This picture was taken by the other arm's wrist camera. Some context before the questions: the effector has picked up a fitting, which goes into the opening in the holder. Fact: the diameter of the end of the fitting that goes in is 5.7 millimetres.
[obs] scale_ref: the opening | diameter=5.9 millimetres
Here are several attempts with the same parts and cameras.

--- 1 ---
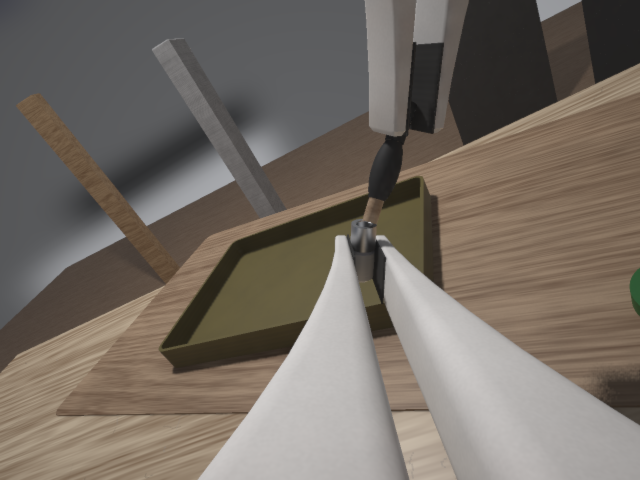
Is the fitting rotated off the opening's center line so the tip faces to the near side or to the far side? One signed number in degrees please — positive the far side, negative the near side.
-22.5
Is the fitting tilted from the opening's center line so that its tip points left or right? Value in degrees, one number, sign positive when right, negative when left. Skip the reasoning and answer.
-13.5
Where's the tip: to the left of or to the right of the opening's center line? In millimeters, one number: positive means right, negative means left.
+2.0
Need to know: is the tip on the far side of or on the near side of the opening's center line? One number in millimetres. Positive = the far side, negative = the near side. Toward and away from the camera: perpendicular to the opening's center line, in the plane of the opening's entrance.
-1.5
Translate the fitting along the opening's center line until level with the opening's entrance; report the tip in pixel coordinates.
[369, 225]
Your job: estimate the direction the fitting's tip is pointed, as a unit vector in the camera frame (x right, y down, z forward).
[-0.28, 0.96, 0.08]

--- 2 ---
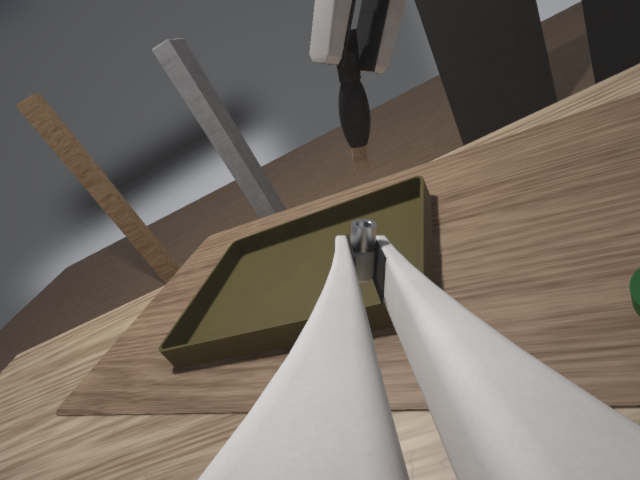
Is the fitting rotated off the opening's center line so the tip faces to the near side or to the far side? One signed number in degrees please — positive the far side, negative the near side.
+4.4
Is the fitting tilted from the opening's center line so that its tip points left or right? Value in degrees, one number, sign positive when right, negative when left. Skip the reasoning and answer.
+9.9
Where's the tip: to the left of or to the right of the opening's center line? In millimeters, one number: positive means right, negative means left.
-2.0
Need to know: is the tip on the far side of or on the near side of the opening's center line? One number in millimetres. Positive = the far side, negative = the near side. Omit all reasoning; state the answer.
+4.3
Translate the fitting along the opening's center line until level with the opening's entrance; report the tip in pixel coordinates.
[359, 219]
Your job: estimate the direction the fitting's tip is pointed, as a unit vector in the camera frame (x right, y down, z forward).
[0.18, 0.87, 0.46]

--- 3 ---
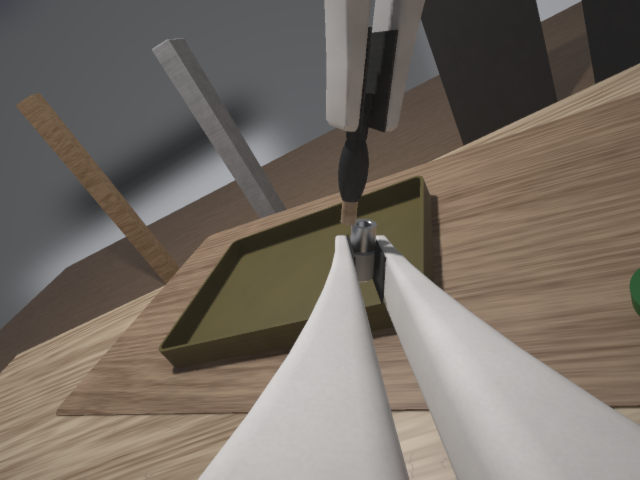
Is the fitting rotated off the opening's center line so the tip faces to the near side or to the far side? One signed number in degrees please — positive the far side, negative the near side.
-1.6
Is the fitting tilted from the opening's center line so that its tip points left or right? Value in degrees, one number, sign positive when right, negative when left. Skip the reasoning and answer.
-3.2
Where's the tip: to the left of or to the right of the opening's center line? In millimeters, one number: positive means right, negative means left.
-6.0
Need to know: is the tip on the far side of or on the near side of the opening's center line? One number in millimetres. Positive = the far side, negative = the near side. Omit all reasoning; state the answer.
-3.4
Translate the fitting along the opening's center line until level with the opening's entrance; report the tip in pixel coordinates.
[347, 226]
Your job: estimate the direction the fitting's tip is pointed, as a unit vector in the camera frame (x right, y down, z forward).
[-0.06, 0.91, 0.40]

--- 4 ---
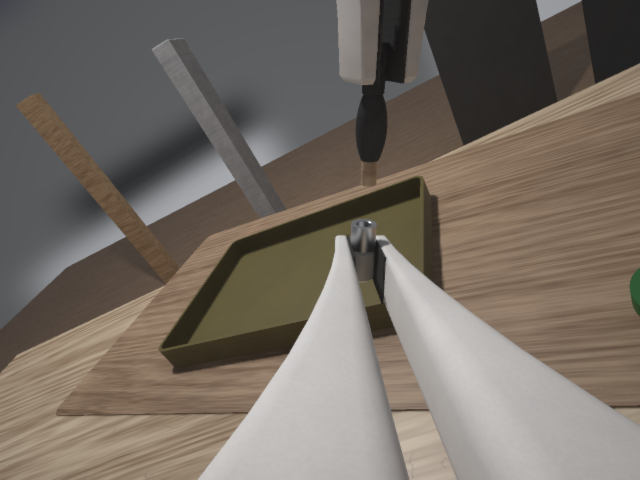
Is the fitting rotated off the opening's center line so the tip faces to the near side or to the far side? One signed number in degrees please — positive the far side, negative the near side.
+2.5
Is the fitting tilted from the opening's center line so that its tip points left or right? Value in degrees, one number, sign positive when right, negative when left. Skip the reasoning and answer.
+0.4
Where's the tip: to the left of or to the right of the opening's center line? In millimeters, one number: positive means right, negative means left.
+0.7
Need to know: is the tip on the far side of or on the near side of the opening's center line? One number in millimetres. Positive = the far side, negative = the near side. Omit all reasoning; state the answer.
-1.0
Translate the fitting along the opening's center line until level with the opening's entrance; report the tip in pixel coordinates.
[365, 224]
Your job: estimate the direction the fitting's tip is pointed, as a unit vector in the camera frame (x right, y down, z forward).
[0.01, 0.89, 0.46]

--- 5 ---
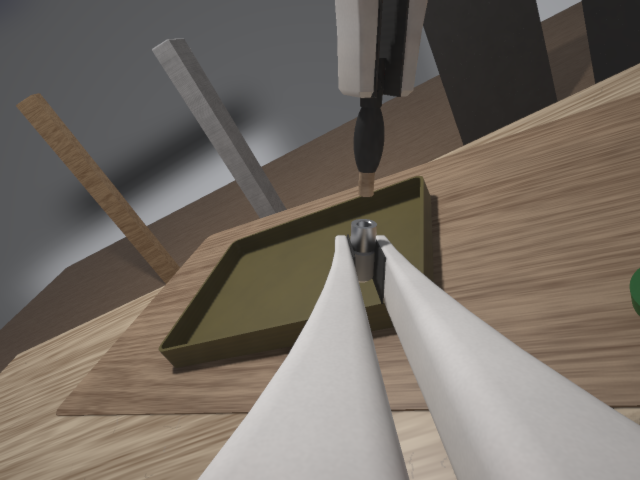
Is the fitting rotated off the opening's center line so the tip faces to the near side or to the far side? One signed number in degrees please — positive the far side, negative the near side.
0.0
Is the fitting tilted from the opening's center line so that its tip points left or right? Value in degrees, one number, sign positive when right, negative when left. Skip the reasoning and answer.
0.0
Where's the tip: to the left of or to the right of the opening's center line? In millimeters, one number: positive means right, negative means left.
0.0
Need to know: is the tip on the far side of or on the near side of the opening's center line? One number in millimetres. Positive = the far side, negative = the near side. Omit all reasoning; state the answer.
0.0
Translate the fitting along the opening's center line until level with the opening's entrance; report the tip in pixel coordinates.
[364, 223]
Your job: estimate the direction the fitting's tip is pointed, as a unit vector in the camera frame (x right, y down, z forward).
[0.00, 0.91, 0.42]

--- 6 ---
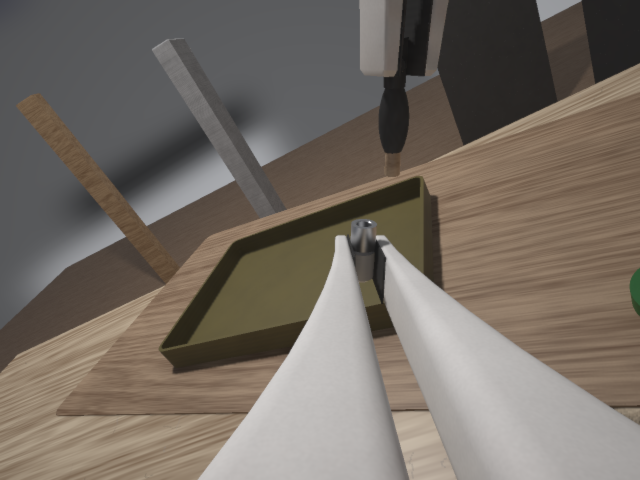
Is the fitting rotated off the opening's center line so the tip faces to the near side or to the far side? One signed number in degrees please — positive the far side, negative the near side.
+4.4
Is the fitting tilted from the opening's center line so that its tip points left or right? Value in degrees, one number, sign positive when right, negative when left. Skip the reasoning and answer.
+3.3
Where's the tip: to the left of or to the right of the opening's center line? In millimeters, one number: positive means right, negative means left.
+9.2
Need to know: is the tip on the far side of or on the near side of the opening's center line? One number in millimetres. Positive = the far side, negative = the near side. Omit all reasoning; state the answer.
+7.2
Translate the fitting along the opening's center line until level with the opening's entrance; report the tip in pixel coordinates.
[388, 218]
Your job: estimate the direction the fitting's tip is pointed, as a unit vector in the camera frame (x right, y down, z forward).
[0.07, 0.87, 0.48]

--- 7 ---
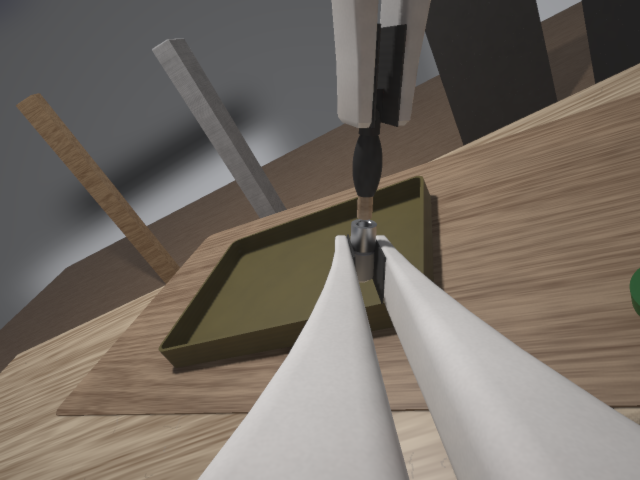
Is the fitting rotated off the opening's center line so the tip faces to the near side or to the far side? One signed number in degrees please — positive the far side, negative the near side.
0.0
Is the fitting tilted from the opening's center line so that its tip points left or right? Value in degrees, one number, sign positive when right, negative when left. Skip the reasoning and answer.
0.0
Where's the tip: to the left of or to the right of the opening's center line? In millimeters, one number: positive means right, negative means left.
0.0
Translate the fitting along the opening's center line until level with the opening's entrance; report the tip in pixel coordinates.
[364, 223]
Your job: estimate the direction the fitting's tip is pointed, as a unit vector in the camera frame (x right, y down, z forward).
[0.00, 0.91, 0.42]

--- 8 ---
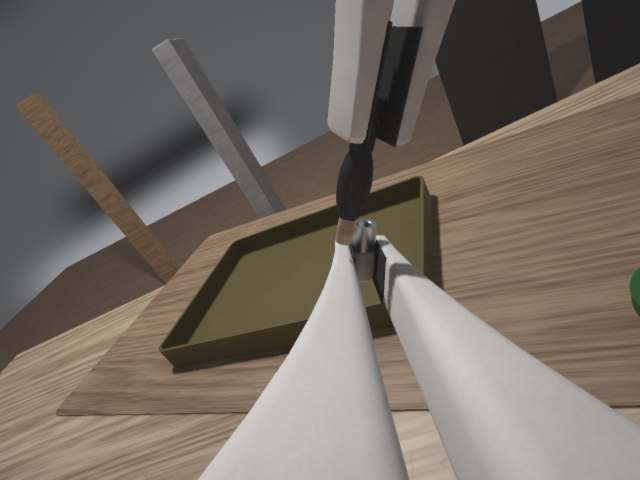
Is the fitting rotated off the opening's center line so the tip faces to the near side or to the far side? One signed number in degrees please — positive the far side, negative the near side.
+1.0
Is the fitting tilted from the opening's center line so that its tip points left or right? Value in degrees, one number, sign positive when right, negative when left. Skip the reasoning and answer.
-7.9
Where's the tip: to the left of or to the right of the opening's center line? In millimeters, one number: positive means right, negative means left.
-7.0
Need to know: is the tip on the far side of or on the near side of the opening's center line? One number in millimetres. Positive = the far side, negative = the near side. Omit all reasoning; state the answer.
-21.6
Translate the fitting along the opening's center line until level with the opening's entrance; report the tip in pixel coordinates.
[343, 247]
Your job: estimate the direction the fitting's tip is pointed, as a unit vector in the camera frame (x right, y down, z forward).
[-0.13, 0.88, 0.45]
